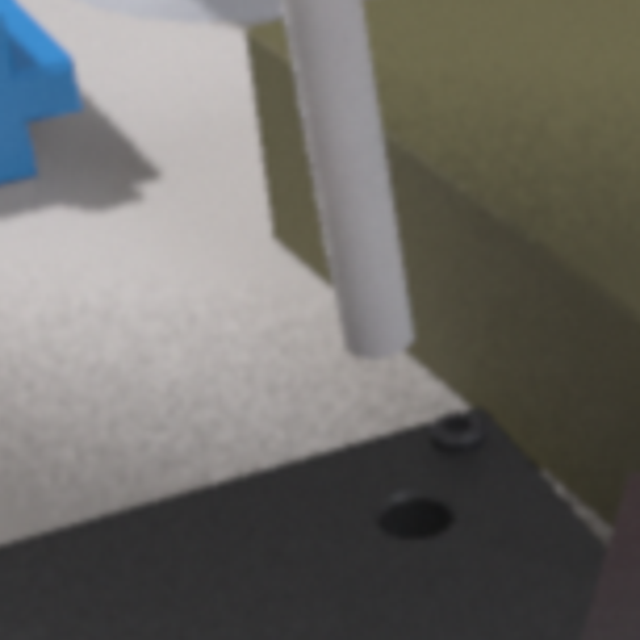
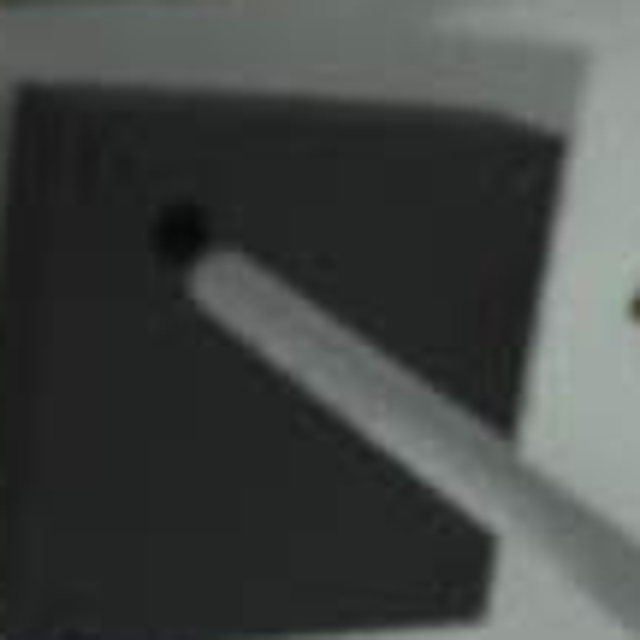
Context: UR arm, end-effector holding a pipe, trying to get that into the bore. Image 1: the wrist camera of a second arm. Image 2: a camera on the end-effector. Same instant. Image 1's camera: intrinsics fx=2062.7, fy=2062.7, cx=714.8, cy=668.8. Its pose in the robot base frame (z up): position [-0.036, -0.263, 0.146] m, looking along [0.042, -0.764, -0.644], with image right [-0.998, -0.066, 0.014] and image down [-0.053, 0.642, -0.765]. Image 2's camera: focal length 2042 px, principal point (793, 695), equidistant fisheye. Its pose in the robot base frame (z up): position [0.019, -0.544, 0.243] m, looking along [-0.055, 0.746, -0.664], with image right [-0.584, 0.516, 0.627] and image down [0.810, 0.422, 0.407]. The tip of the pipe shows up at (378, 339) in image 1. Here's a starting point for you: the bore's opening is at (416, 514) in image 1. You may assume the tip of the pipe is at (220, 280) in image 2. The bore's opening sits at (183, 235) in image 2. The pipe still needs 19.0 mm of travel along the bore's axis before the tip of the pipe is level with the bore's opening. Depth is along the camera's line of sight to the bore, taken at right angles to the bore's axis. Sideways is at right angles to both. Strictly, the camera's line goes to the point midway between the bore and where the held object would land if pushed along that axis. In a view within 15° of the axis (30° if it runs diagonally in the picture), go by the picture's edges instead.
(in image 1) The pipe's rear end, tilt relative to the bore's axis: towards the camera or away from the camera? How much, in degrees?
Towards, 2°

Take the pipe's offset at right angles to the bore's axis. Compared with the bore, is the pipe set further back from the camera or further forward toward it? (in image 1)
Further back

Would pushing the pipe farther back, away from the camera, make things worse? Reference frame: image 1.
Yes

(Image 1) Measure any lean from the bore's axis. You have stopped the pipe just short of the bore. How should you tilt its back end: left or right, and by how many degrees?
Right, 3°

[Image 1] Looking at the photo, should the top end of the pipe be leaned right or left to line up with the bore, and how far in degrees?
Right, 3°

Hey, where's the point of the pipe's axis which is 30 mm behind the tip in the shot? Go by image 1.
(329, 48)

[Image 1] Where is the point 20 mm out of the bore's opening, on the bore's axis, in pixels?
(399, 344)

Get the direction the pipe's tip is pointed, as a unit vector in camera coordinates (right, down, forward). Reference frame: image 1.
[0.03, 0.74, 0.67]

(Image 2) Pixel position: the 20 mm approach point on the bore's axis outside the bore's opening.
(252, 275)

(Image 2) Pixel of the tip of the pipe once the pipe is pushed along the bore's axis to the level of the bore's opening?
(156, 242)

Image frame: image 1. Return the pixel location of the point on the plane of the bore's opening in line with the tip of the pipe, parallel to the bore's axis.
(395, 499)

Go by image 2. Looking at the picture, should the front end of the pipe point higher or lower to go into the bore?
lower

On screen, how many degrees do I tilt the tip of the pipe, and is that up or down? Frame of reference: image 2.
3°, down
